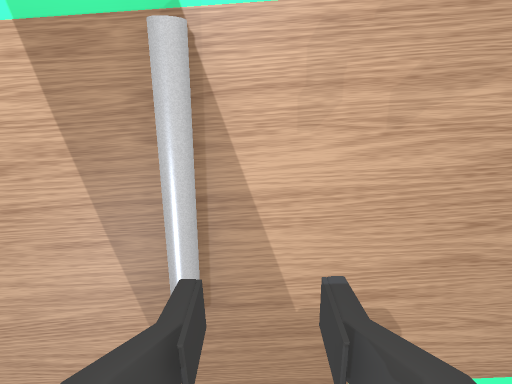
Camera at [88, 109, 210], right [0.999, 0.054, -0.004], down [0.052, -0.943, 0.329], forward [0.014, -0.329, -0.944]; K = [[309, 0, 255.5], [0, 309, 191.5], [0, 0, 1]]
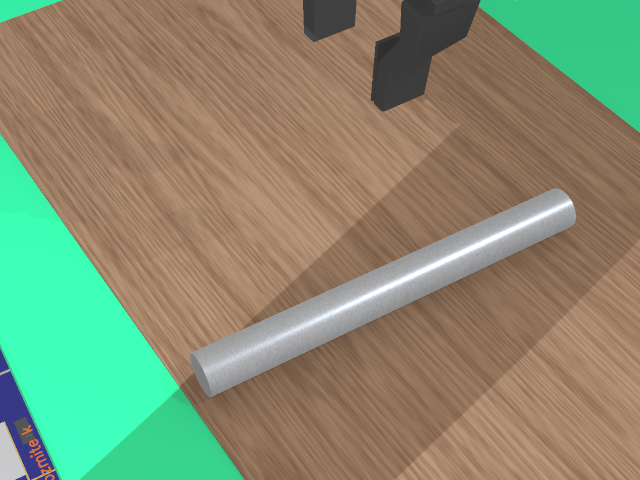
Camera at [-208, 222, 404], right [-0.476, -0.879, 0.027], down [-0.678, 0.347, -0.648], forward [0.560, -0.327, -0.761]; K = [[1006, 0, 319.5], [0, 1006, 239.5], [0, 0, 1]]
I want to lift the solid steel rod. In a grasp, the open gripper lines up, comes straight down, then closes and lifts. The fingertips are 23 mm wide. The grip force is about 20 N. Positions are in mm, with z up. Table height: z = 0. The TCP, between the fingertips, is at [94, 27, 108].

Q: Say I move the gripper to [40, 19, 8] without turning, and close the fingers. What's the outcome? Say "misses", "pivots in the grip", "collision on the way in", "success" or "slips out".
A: success
